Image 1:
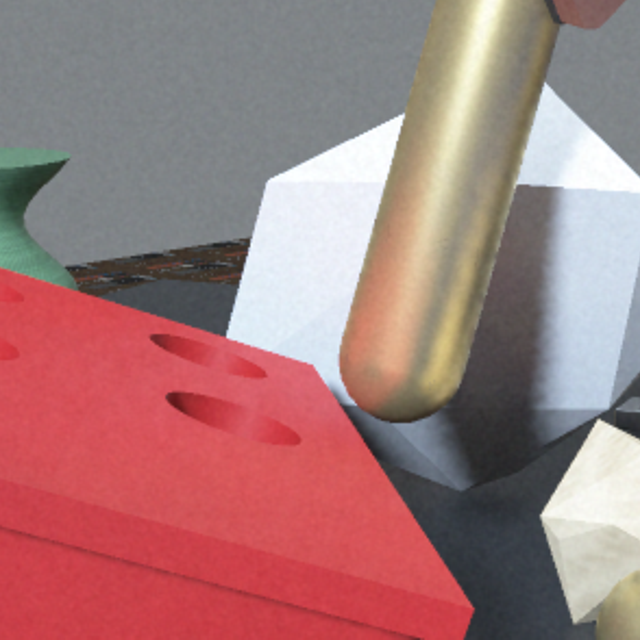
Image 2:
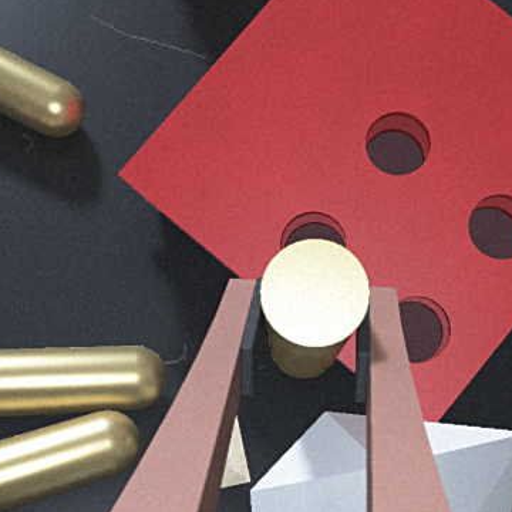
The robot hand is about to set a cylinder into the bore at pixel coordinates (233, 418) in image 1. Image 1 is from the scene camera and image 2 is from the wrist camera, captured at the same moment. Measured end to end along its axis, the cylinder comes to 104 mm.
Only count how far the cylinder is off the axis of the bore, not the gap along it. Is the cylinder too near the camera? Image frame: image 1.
No
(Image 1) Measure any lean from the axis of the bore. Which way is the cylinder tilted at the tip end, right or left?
Right
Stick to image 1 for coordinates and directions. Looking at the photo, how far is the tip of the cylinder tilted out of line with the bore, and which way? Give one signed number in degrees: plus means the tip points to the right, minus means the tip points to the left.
5°
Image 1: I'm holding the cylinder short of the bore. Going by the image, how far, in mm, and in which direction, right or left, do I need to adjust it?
21 mm, left
